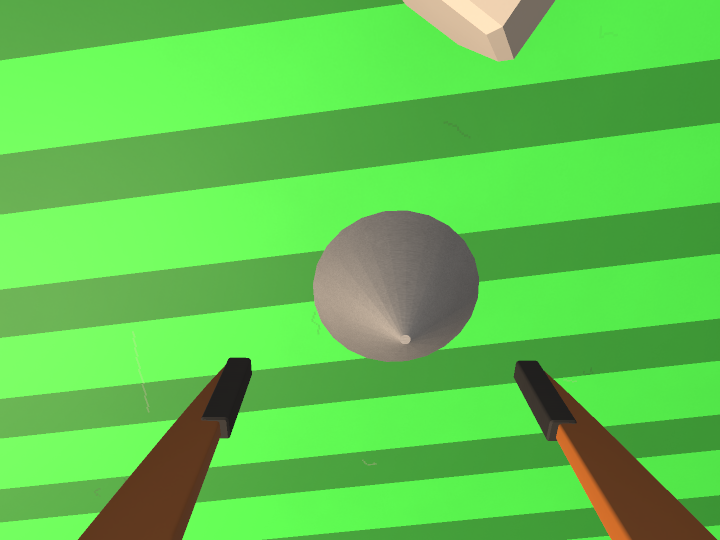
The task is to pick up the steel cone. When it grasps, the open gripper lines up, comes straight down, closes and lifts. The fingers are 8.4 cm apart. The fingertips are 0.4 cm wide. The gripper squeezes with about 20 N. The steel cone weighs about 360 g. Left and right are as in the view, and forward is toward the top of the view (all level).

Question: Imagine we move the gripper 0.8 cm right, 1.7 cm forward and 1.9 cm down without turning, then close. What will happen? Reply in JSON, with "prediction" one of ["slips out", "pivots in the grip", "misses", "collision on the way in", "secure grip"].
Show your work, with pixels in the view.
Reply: Open fingertips: (281, 291) and (525, 294)
Their height above the table: 2.4 cm
Way in: clear.
The fingers overlap it by 0.5 cm from their tips.
They meet a corner or a slope.
That's too steep for friction to hold.
Answer: {"prediction": "slips out"}

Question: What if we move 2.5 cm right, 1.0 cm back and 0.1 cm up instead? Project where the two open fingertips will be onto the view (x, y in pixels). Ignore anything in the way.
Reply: (330, 391) and (586, 394)

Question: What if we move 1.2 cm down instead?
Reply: (258, 347) and (503, 349)

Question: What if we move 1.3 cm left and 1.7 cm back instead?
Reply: (217, 410) and (469, 412)
